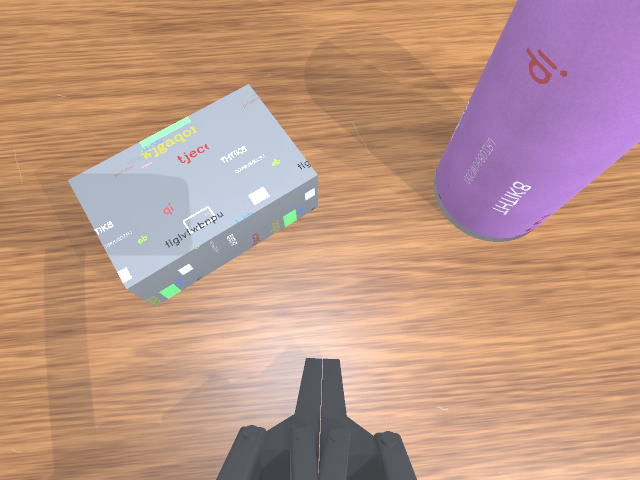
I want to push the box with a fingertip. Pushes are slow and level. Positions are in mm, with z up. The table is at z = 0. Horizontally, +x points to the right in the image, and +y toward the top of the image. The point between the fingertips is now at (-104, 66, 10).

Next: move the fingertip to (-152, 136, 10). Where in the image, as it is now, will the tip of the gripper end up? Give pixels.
(211, 210)

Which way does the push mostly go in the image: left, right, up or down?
up

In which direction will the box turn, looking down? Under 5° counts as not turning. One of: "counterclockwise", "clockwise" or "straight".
straight

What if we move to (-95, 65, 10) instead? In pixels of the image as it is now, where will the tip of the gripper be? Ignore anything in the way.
(343, 383)

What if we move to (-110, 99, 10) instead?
(307, 294)

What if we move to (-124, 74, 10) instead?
(268, 359)
